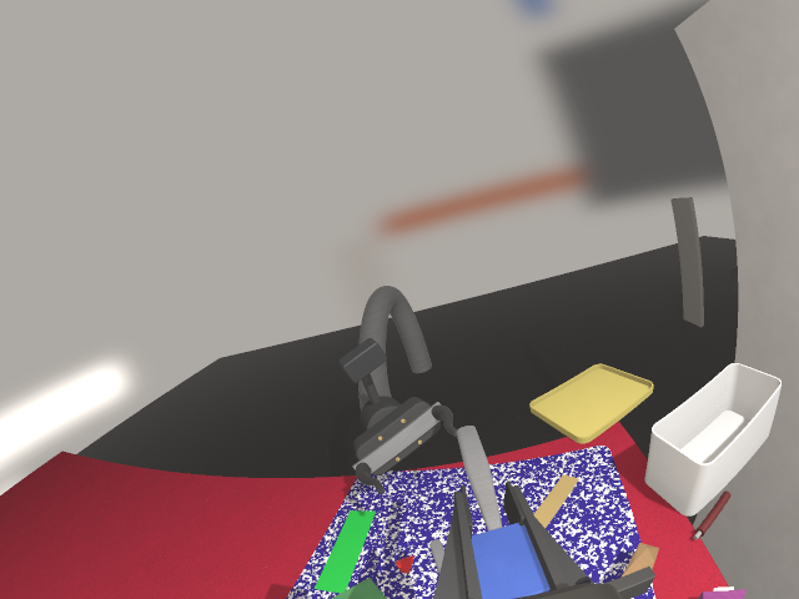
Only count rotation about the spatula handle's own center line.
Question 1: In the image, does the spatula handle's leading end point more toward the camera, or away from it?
Away

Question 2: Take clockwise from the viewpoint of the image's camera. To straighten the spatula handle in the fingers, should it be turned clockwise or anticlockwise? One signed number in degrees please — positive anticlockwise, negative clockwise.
-13
